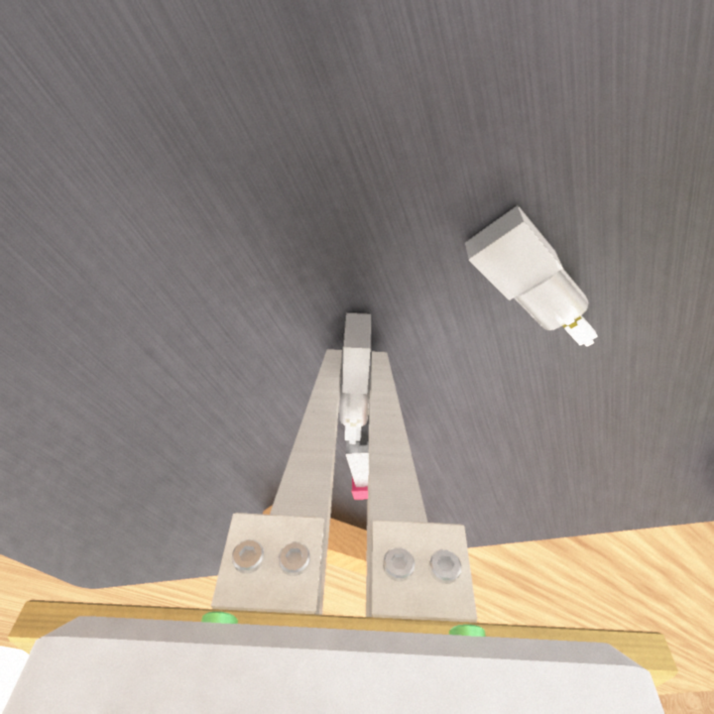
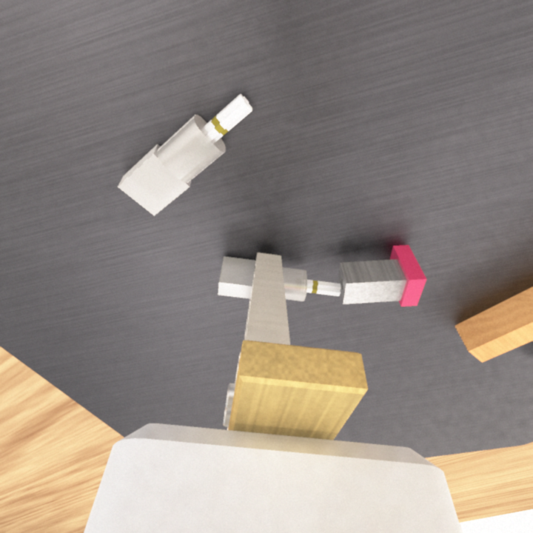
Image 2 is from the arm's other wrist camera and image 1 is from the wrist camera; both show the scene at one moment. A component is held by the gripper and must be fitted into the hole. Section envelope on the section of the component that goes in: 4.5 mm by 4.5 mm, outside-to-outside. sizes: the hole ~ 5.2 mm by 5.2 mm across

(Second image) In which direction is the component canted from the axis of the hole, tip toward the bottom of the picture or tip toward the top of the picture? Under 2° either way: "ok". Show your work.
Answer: Tip at (339, 289)
30 mm back along its center line: (256, 279)
If it were straight, that would be at (256, 294)
The difference has a component of 15.1 px toward the top of the picture
At about 2.79 px/mm, that's 15.1 / 2.79 = 5.4 mm
Its rear end leans asin(5.4 / 30) = 10° that way, so its tip points toward the bottom of the picture
Answer: Down
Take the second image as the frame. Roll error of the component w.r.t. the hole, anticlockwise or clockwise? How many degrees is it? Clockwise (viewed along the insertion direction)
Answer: 0°
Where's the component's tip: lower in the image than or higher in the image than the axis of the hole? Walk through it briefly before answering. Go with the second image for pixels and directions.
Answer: Tip at (339, 289), hole at (341, 283)
Gap along the axis ≈ 0.6 mm
Pushed straight in, it lands at (340, 289)
Its miss has a component of 6.4 px toward the bottom of the picture
Scale that way ≈ 2.8 px/mm
Offset = 6.4 / 2.8 = 2.3 mm
Answer: Lower
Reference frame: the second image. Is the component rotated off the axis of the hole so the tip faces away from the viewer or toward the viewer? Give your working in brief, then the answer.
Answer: If it were straight, the component would be seen about 79° from end-on
It's seen about 74° from end-on
Its rear end leans 79 - 74 = 5° toward the viewer, so its tip points away from the viewer
Answer: Away
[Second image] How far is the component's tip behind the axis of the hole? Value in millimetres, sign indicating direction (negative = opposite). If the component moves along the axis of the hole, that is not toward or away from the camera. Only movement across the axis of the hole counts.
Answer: 2.3
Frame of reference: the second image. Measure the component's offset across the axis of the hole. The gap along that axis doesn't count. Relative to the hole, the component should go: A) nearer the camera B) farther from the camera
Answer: A
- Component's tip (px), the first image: (352, 438)
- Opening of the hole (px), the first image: (363, 438)
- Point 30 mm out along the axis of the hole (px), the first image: (346, 374)
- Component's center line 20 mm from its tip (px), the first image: (354, 393)
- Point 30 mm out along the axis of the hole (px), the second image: (257, 288)
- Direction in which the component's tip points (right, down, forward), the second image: [0.99, 0.13, 0.07]
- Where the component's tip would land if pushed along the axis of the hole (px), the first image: (352, 439)
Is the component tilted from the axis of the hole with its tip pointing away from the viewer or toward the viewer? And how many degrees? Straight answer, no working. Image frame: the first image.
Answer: Toward, 1°
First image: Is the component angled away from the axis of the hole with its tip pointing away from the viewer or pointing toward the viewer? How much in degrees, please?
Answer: Toward, 1°
